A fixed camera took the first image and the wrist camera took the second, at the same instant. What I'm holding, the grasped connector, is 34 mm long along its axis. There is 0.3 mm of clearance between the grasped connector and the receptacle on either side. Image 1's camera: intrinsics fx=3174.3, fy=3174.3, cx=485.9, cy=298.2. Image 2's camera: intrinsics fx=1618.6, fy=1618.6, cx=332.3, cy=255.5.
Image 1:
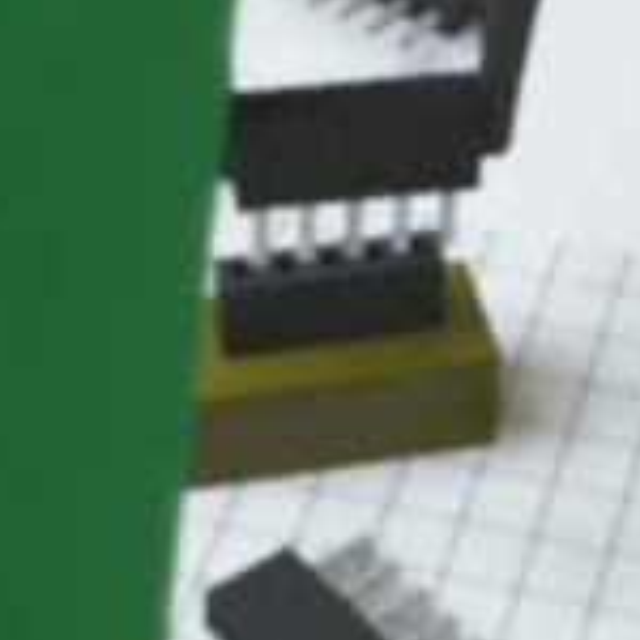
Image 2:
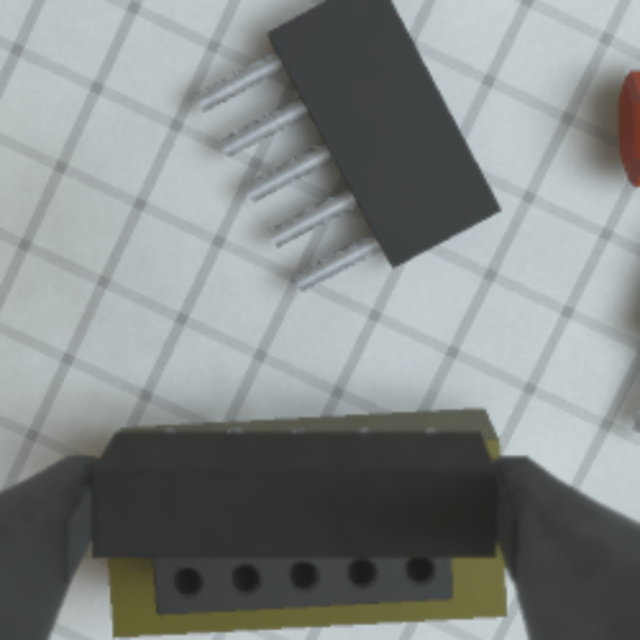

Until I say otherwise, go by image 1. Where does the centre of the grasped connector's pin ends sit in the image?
(353, 250)

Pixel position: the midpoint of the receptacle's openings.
(329, 257)

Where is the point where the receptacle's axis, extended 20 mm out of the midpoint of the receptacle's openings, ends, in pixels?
(331, 172)

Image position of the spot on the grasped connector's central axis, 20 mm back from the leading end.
(355, 159)

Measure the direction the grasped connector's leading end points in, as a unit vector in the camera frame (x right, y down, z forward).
[-0.05, 0.74, 0.67]

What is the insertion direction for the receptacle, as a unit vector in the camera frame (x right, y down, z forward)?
[-0.05, 0.74, 0.67]

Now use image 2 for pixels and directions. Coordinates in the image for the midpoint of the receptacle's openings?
(302, 576)

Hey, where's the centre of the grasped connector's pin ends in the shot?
(300, 441)

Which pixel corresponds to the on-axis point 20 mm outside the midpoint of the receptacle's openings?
(300, 625)

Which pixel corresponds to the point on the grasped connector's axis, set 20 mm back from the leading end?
(297, 482)

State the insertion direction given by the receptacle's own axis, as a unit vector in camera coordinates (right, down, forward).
[0.00, -0.11, 0.99]

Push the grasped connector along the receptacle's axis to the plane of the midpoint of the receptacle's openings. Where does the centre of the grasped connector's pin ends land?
(304, 403)

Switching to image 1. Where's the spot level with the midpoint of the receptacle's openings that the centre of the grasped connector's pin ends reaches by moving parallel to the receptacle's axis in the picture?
(351, 349)

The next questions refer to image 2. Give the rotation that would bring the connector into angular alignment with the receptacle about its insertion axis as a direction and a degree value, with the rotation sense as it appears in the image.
anticlockwise 3 deg

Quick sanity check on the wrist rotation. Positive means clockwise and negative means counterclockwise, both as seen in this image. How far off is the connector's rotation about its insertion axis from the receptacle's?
3°

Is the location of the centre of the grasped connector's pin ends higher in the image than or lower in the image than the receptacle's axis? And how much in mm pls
24.2 mm higher
